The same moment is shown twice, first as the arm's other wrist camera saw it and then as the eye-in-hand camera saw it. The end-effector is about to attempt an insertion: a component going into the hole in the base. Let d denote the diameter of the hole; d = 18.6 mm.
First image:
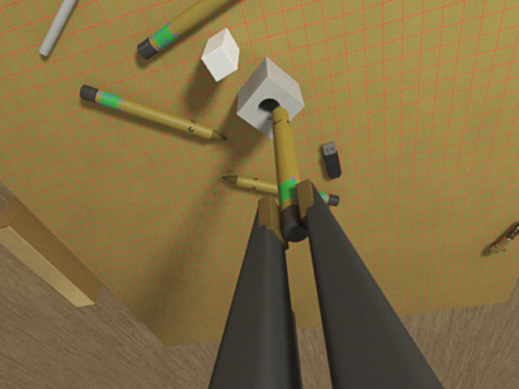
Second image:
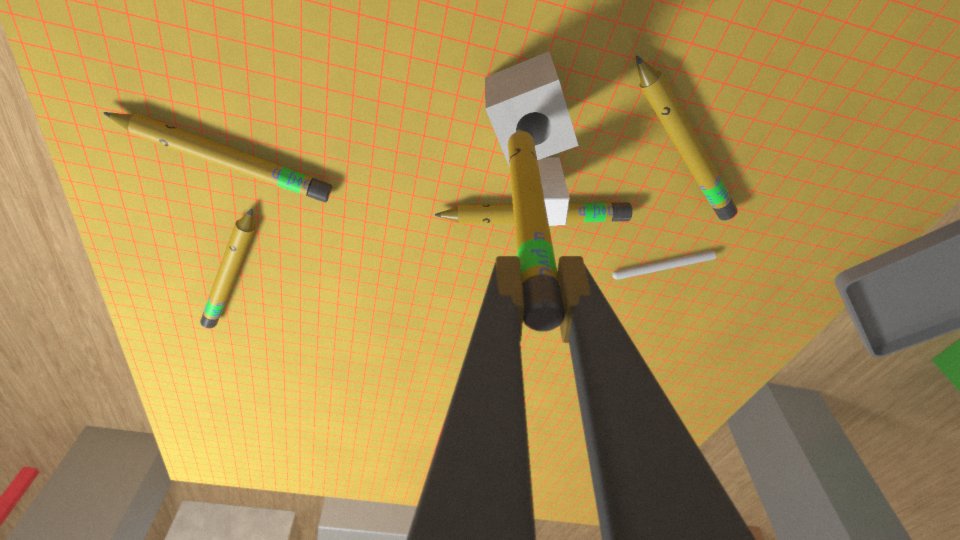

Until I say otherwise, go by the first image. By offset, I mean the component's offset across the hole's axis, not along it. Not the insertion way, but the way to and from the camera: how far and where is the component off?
2.4 mm too close to the camera

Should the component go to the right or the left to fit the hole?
It should go to the left.

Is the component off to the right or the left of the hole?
It's off to the right.

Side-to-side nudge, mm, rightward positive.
-7.5 mm
